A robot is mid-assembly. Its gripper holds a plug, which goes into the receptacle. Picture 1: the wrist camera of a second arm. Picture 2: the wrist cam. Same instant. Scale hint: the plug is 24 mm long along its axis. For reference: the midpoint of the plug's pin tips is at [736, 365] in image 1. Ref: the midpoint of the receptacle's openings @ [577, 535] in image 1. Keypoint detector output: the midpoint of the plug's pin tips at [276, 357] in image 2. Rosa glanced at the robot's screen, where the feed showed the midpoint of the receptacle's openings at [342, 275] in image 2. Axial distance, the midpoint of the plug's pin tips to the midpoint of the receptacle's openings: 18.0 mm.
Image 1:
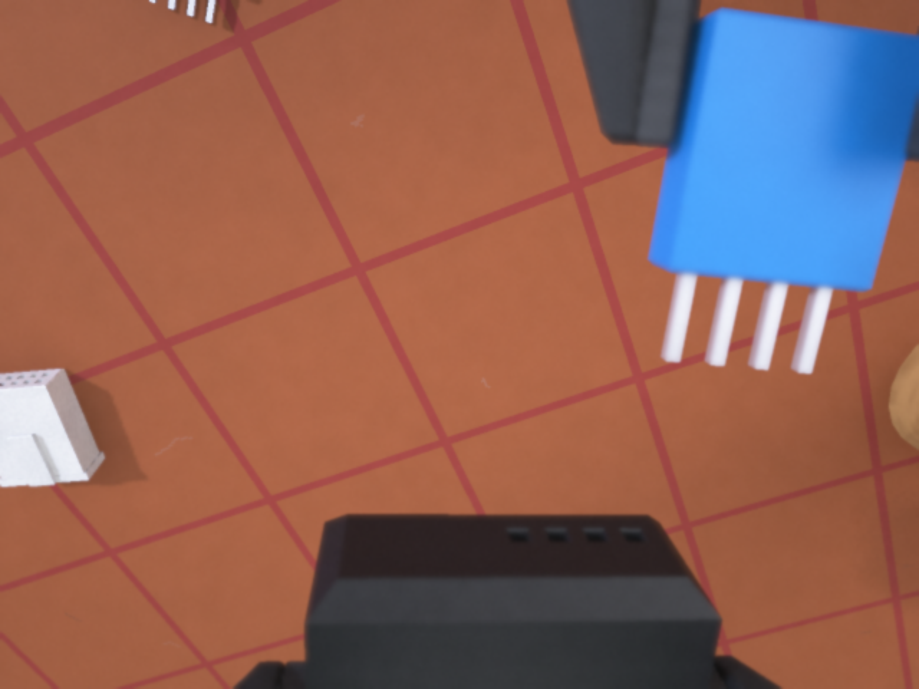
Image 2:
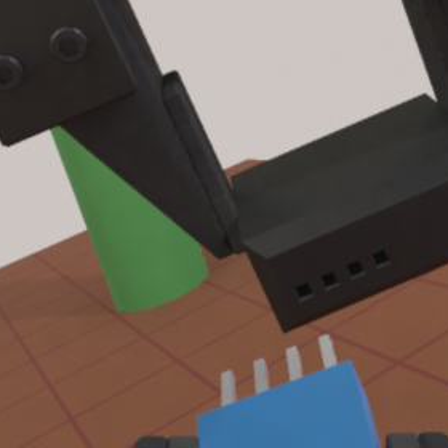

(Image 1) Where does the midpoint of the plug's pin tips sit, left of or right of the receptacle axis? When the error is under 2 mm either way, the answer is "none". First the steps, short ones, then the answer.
Tip at [736, 365], receptacle at [577, 535]
Gap along the axis ≈ 18.0 mm
Pushed straight in, it lands at [699, 566]
Its miss has a component of 125.5 px right
Scale that way ≈ 12.03 px/mm
Offset = 125.5 / 12.03 = 10.4 mm
Final answer: Right
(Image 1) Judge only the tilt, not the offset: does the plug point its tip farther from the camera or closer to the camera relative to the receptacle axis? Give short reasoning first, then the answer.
If it were straight, the plug would be seen about 73° from end-on
It's seen about 77° from end-on
Its rear end leans 77 - 73 = 4° farther from the camera, so its tip points closer to the camera
Final answer: Closer
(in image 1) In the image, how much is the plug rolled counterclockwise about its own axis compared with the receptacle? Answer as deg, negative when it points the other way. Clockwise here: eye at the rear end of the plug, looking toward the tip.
-1
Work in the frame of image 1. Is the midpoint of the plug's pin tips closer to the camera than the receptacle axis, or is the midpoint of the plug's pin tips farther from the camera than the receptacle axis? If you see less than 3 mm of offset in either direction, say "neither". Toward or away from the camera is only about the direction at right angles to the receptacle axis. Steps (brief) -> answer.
Image 1: tip at [736, 365], receptacle at [577, 535]
Image 2: tip at [276, 357], receptacle at [342, 275]
Let g be the gap along the axis, d the offset away from image 1's camera, and s the offset to the right in image 1
s ≈ 10.4 mm
In image 1 it looks 14.4 mm out along the axis: 0.85 g + 0.53 d - 0.05 s = 14.4
In image 2 it looks 4.9 mm out along the axis: 0.49 g + 0.8 d - 0.34 s = 4.9
Solving: g = 17.8 mm, d = -0.3 mm
Final answer: neither
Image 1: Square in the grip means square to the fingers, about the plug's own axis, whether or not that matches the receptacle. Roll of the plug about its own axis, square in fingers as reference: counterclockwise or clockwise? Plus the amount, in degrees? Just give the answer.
Counterclockwise, 25 deg
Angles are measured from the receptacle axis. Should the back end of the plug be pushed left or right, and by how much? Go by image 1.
Left, 2°
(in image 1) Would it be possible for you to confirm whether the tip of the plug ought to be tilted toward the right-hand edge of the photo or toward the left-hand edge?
It ought to be tilted toward the right-hand edge.
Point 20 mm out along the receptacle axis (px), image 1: [602, 320]
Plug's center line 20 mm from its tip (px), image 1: [797, 89]
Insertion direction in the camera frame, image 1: [-0.05, 0.95, 0.30]
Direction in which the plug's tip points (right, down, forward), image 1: [-0.11, 0.96, 0.25]
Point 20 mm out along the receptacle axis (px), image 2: [383, 370]
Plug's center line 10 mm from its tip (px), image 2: [285, 430]
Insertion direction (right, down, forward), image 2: [-0.07, -0.20, 0.98]
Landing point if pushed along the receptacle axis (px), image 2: [259, 273]
